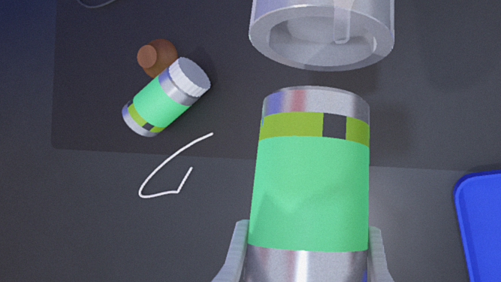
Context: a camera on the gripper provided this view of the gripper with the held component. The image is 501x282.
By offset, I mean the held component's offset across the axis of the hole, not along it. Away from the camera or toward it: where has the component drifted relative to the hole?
Away from it

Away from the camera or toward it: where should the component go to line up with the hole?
Toward it

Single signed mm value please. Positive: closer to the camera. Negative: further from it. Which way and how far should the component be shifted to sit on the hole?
8
